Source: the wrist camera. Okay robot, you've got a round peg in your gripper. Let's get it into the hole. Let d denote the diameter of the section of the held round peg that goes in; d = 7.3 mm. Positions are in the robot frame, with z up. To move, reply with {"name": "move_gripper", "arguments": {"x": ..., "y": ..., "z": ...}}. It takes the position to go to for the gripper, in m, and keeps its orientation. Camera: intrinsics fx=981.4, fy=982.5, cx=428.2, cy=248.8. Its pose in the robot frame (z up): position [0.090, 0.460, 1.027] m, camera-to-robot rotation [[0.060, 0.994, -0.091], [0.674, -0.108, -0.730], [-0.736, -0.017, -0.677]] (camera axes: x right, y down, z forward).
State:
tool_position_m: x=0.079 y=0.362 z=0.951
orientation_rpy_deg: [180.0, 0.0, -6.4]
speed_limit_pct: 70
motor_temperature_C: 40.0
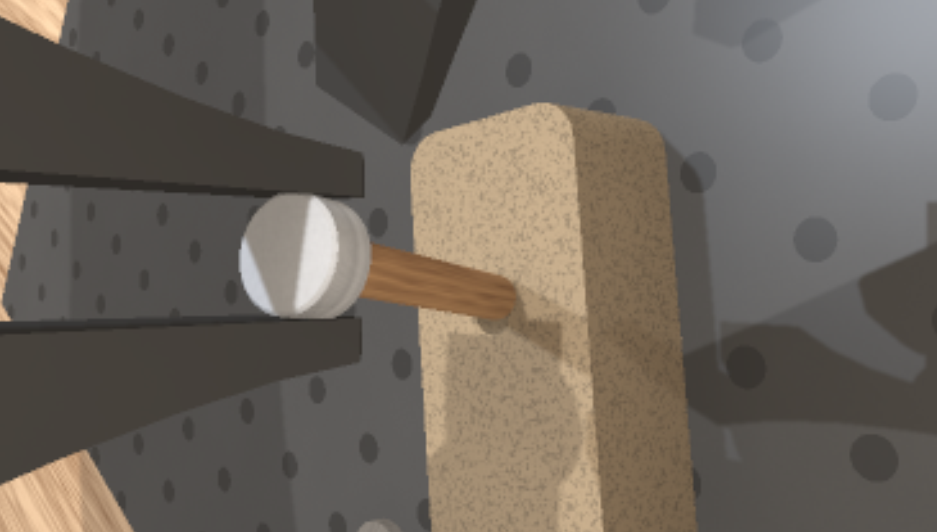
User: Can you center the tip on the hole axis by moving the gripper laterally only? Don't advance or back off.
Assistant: {"name": "move_gripper", "arguments": {"x": 0.081, "y": 0.358, "z": 0.951}}
